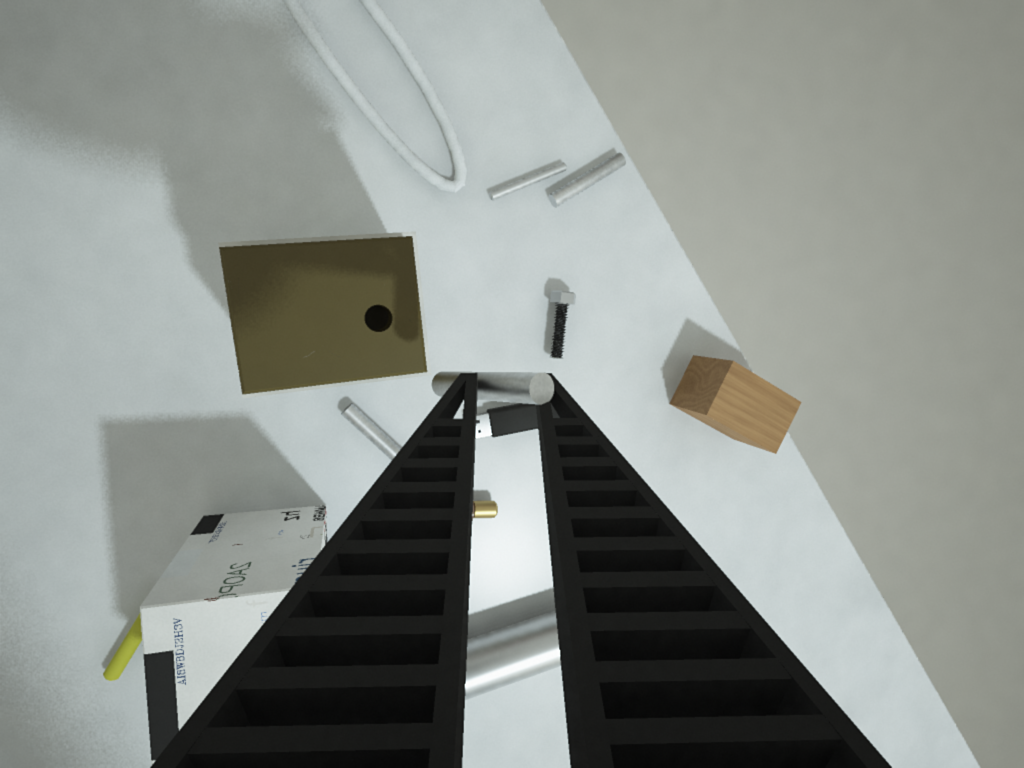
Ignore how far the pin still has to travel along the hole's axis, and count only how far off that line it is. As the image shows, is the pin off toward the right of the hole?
Yes

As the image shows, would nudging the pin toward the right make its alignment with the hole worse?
Yes

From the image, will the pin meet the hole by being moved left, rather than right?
Yes

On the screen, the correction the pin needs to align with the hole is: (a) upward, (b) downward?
(a) upward

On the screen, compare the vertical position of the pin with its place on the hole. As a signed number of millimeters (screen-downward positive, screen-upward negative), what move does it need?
-19.3 mm

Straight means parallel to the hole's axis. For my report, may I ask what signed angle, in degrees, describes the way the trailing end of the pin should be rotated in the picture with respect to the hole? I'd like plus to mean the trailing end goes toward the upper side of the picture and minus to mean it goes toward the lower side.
-5°

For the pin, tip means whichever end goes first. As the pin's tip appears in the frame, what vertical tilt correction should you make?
Tip tilted up

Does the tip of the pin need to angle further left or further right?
Further right
